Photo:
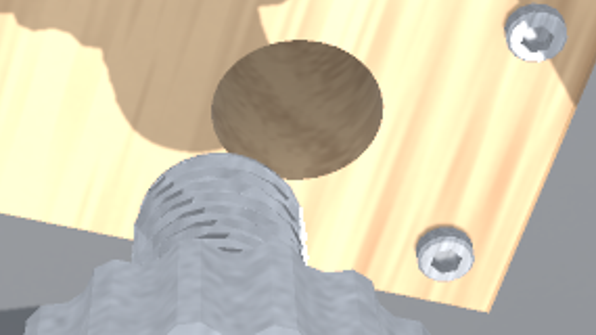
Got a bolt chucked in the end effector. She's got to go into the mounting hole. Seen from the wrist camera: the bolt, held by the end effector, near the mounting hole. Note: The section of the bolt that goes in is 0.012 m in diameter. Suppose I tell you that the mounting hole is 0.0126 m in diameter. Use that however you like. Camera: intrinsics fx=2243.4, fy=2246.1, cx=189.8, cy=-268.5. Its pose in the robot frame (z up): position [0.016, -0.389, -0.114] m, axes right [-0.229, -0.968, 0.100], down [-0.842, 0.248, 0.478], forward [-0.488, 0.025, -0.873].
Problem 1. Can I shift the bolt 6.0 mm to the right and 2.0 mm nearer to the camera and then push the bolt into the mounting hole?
No. Swing the bolt's rear end 13° further from the camera, pivoting on its leading end. Then make that move, and slide it straight in.

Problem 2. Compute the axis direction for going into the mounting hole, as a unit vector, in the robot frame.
[-0.04, -0.08, -1.00]

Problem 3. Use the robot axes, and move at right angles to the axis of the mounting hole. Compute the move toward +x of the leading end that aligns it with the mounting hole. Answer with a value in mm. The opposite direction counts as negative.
0.9

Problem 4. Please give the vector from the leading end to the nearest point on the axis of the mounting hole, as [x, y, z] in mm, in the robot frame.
[0.9, -6.3, 0.5]

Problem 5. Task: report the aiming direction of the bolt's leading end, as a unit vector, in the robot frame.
[-0.26, -0.04, -0.96]

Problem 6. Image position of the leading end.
[219, 226]

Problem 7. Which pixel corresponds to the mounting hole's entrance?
[297, 111]

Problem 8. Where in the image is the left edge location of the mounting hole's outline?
[211, 115]

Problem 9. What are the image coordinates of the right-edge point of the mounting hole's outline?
[383, 106]

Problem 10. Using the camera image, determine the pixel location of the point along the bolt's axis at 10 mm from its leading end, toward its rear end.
[220, 297]

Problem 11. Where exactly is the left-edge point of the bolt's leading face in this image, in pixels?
[137, 230]

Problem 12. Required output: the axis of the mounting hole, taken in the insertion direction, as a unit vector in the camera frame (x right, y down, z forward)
[-0.01, -0.46, 0.89]

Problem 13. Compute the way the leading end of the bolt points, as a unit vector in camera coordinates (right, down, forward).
[0.01, -0.25, 0.97]

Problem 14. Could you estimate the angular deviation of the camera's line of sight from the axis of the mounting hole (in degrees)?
37°

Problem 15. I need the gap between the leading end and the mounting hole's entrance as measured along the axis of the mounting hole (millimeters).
10.0 mm

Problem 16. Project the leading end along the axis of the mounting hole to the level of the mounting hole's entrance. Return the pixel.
[216, 137]

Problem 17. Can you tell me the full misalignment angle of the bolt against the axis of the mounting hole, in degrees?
13°

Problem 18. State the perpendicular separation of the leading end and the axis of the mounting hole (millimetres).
6.4 mm
